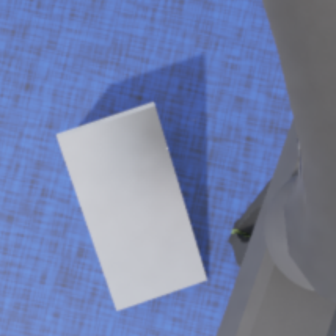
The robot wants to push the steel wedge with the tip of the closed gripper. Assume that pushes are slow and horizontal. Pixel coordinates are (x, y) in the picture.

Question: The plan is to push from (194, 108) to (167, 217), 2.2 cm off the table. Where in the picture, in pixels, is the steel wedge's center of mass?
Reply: (125, 186)

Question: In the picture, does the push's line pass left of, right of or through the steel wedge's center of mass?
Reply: Right of it

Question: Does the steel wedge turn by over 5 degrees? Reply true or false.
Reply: true
